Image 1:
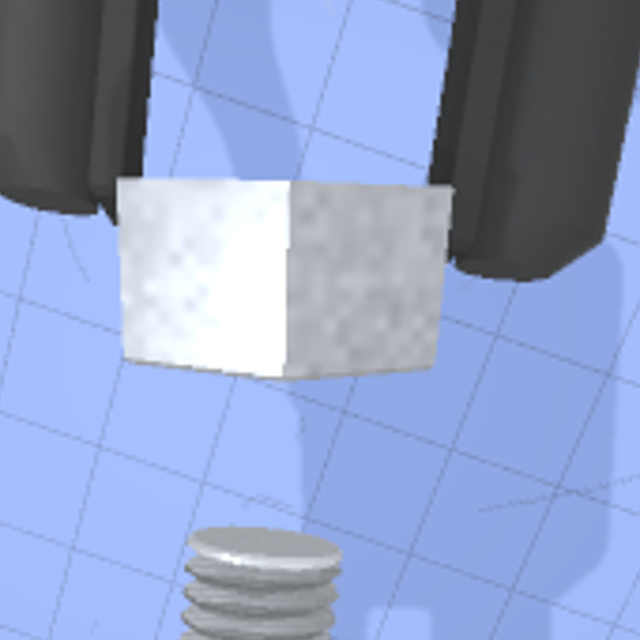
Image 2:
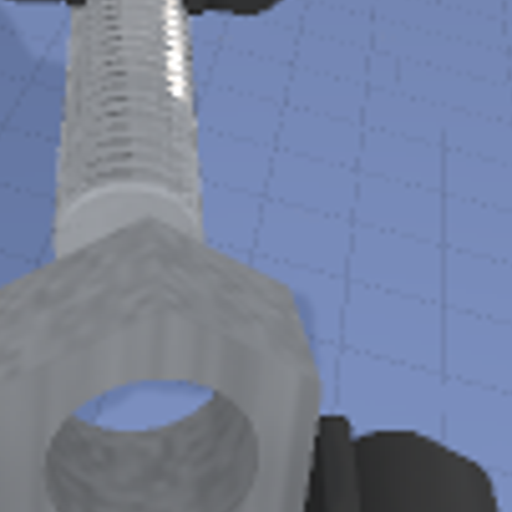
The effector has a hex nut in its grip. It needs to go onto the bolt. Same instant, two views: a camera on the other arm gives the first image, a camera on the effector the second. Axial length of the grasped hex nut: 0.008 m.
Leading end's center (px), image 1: (277, 354)
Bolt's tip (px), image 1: (265, 540)
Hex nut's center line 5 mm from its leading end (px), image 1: (280, 257)
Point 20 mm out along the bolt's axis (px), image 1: (301, 184)
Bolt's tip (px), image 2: (128, 245)
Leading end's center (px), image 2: (138, 355)
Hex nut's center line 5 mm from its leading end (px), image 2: (146, 417)
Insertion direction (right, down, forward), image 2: [-0.04, -0.53, 0.84]
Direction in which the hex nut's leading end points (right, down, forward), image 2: [-0.13, -0.41, 0.90]
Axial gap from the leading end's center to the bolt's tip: 11.0 mm
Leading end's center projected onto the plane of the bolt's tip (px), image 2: (138, 224)
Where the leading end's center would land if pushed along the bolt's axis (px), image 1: (258, 545)

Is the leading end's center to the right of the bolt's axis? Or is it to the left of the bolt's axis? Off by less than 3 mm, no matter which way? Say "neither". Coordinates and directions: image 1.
neither

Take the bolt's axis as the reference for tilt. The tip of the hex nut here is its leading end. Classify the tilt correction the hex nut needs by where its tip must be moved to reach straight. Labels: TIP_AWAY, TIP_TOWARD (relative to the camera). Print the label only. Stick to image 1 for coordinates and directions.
TIP_TOWARD

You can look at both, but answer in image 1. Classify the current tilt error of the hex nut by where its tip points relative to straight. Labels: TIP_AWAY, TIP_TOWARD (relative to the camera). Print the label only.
TIP_AWAY

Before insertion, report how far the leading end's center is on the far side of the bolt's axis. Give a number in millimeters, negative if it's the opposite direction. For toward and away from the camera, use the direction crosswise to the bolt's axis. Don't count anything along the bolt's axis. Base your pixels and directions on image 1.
-1.8

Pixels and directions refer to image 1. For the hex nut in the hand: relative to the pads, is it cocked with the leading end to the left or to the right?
Right

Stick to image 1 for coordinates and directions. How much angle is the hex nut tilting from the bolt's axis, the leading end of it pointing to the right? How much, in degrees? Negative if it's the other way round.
4

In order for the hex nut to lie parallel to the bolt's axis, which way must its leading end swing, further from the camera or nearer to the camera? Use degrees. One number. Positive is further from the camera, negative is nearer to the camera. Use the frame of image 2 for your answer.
-8

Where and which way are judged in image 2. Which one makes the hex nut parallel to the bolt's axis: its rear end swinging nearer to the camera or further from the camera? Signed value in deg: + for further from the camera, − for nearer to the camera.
8
